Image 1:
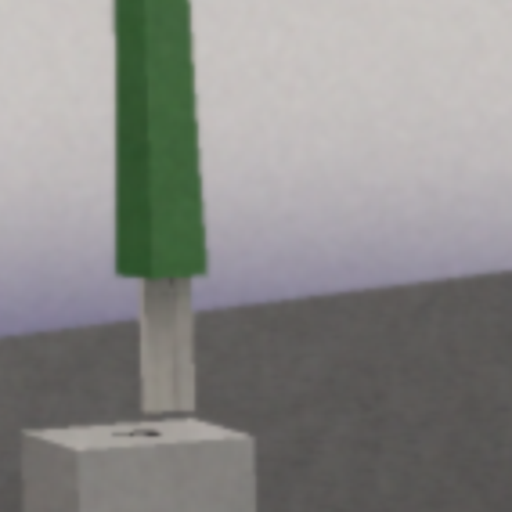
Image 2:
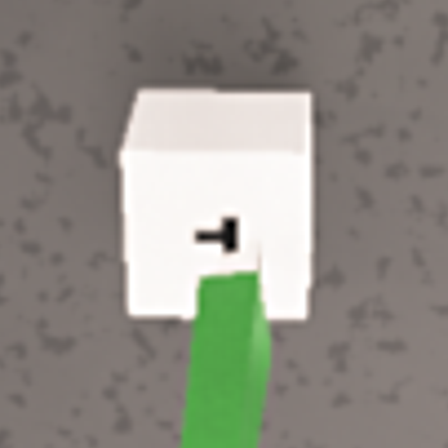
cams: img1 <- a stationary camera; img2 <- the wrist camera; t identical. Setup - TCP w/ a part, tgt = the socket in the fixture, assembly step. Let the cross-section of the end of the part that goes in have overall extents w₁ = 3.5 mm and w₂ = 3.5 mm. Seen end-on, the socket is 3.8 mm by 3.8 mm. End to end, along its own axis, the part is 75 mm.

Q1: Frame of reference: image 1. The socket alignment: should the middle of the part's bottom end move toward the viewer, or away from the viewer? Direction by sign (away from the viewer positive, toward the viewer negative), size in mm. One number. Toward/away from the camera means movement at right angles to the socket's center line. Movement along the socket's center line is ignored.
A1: 0.4
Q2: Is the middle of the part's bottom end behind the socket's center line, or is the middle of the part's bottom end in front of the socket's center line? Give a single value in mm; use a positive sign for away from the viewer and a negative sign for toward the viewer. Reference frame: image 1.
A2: -0.4
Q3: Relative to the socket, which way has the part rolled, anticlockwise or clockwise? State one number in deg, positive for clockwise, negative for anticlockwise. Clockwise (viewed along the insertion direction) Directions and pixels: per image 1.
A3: -6
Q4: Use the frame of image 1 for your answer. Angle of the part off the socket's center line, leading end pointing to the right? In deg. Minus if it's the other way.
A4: 0
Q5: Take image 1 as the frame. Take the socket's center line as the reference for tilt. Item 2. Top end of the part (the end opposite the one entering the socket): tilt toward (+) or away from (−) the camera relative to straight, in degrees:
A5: -2°
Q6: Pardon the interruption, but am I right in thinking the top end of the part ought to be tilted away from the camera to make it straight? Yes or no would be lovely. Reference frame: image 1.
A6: No
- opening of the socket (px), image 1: (135,434)
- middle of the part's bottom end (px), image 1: (165,411)
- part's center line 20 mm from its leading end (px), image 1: (157,160)
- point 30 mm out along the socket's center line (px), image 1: (122,58)
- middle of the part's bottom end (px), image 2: (241,258)
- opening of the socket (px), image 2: (215,236)
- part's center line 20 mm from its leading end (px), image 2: (228,366)
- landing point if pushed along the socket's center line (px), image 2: (242,249)
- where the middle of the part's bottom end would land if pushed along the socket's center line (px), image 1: (166,433)
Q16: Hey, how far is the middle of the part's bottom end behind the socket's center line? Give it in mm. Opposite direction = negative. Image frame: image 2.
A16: 0.8
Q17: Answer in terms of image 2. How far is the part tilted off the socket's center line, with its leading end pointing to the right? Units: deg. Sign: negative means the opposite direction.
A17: 0
